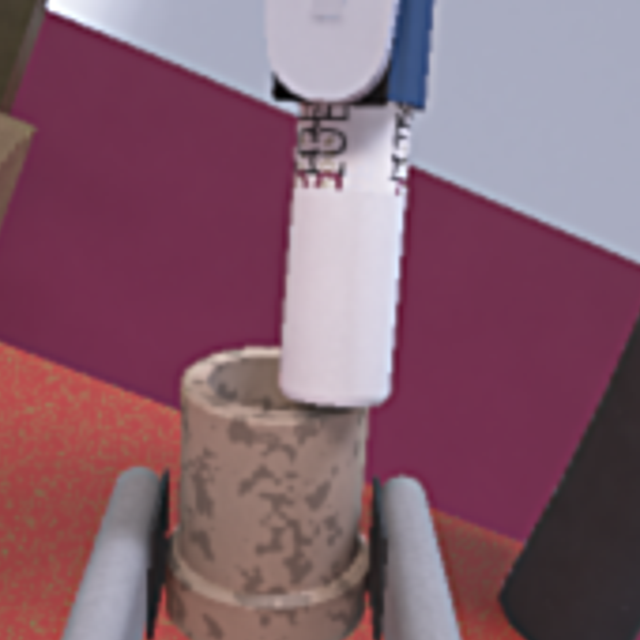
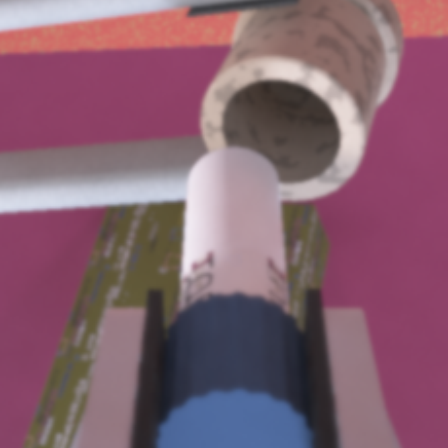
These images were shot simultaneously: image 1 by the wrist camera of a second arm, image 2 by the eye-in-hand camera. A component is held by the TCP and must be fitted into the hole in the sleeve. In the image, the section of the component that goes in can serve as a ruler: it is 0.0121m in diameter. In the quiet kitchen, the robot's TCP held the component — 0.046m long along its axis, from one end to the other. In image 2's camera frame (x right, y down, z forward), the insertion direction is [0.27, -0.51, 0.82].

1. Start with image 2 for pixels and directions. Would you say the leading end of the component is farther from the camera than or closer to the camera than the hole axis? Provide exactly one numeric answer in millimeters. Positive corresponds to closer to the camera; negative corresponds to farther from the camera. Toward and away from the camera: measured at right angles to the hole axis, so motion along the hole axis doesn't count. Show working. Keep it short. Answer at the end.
Image 2: tip at (233, 181), hole at (280, 132)
Image 1: tip at (333, 397), hole at (276, 381)
Let g be the gap along the axis, d the offset away from image 2's camera, and s the offset to the right in image 2
s ≈ -3.0 mm
In image 2 it looks 8.5 mm out along the axis: 0.56 g + 0.83 d + 0.02 s = 8.5
In image 1 it looks -1.5 mm out along the axis: 0.92 g - 0.21 d + 0.34 s = -1.5
Solving: g = 1.6 mm, d = 9.2 mm
So: -9.2
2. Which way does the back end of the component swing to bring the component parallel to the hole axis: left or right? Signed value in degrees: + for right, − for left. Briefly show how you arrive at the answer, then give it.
Tip at (233, 181)
30 mm back along its center line: (234, 334)
If it were straight, that would be at (163, 332)
The difference has a component of 64.8 px right
At about 9.19 px/mm, that's 64.8 / 9.19 = 7.1 mm
Its back end leans asin(7.1 / 30) = 14° that way, so its tip points left
So: -14
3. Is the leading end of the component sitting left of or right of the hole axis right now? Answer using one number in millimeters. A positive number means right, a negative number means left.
-3.0
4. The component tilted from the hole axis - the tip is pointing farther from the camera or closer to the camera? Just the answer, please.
Farther
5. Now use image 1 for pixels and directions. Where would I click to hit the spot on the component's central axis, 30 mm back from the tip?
(354, 122)
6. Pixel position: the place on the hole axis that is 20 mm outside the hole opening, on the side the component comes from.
(283, 214)
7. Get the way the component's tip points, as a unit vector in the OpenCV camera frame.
[-0.08, 1.00, 0.04]
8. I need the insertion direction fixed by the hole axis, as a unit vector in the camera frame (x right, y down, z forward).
[-0.06, 0.95, 0.30]
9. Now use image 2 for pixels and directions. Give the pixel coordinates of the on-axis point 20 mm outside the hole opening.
(242, 223)
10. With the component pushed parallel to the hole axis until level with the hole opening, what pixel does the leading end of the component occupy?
(236, 175)
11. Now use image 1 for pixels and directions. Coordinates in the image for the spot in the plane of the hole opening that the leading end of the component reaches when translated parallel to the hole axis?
(332, 410)
